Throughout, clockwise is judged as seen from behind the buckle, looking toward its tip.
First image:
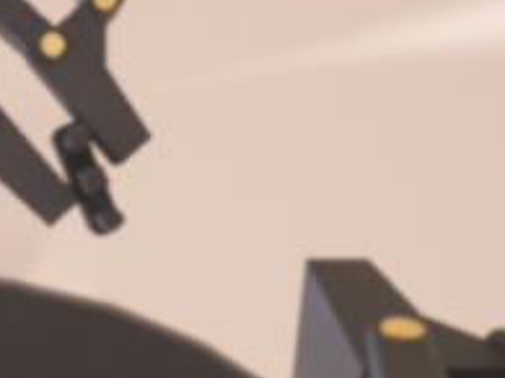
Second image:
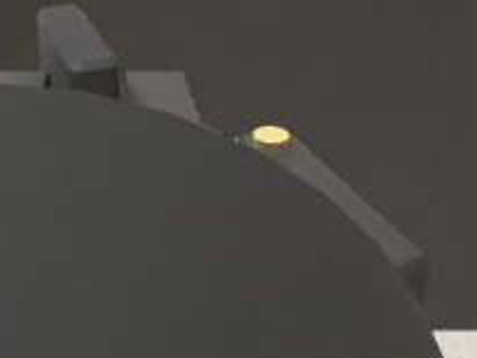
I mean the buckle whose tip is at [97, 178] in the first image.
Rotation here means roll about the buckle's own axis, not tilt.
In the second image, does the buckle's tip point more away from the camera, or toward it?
Away

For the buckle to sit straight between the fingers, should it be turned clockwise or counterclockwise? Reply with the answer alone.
Clockwise

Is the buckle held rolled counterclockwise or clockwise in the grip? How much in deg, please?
Counterclockwise, 18°
